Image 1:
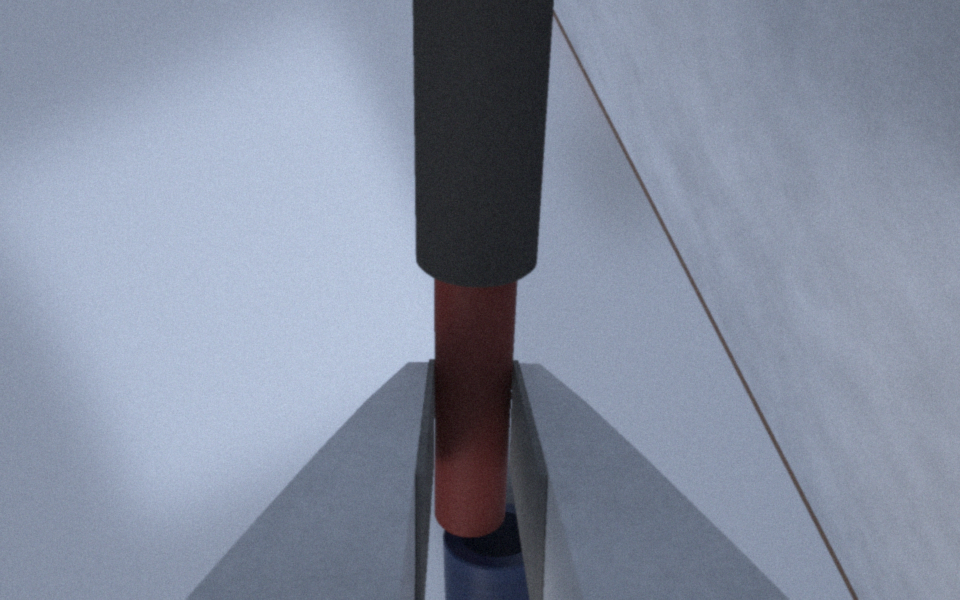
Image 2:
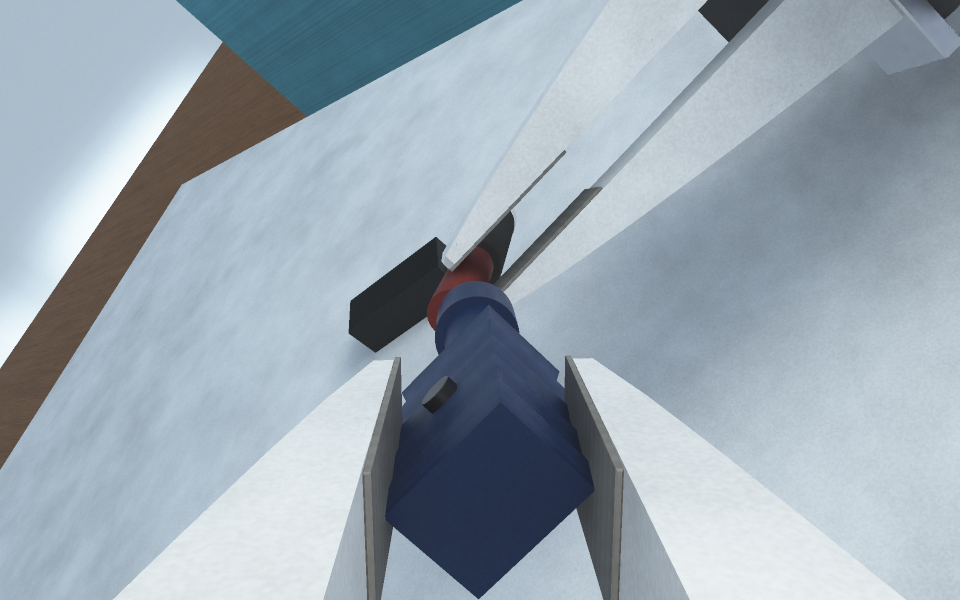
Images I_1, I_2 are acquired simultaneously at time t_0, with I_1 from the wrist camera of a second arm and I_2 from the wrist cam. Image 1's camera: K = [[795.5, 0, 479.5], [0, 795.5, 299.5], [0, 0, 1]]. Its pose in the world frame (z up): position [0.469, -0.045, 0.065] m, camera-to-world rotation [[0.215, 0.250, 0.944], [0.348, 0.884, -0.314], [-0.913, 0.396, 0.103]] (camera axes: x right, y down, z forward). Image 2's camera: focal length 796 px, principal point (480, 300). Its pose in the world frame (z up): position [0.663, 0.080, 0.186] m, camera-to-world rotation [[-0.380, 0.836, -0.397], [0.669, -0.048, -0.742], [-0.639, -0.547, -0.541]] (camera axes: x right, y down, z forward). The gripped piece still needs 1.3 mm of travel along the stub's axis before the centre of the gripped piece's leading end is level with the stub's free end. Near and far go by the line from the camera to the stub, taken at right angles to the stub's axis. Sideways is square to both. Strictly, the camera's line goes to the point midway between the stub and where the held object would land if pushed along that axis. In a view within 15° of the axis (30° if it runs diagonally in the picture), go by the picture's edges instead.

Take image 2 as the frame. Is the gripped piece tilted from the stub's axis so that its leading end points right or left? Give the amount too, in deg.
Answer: left, 5 degrees
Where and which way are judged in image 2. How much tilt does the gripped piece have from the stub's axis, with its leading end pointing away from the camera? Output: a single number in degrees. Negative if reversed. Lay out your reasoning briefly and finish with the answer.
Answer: Leading end at (475, 318)
50 mm back along its center line: (481, 394)
If it were straight, that would be at (444, 414)
The difference has a component of 30.5 px towards the camera
At about 5.72 px/mm, that's 30.5 / 5.72 = 5.3 mm
Its tail end leans asin(5.3 / 50) = 6° that way, so its leading end points away from the camera
Answer: +6
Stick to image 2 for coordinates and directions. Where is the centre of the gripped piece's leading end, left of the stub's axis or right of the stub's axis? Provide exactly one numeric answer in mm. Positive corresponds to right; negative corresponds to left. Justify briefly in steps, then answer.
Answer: Leading end at (475, 318), stub at (452, 314)
Gap along the axis ≈ 1.3 mm
Pushed straight on, it lands at (476, 317)
Its miss has a component of 23.9 px right
Scale that way ≈ 4.5 px/mm
Offset = 23.9 / 4.5 = 5.3 mm
Answer: +5.3
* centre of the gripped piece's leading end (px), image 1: (497, 533)
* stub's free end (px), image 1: (469, 511)
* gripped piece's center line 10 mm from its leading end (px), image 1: (497, 585)
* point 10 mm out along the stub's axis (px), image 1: (468, 557)
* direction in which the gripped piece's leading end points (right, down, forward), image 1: [-0.01, -0.94, -0.34]
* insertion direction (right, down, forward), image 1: [0.03, -0.89, -0.46]
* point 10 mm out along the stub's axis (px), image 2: (445, 328)
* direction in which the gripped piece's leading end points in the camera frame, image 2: [-0.02, -0.22, 0.98]
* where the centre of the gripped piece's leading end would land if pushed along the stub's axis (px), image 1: (497, 527)
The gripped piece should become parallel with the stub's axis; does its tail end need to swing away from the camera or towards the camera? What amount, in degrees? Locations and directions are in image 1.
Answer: away, 8 degrees
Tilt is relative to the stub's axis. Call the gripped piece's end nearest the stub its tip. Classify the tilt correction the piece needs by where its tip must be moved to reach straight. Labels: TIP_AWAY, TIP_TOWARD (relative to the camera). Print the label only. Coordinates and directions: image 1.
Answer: TIP_TOWARD
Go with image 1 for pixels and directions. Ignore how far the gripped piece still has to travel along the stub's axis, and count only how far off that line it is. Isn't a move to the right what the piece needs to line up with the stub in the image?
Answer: No
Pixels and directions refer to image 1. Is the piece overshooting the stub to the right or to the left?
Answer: right
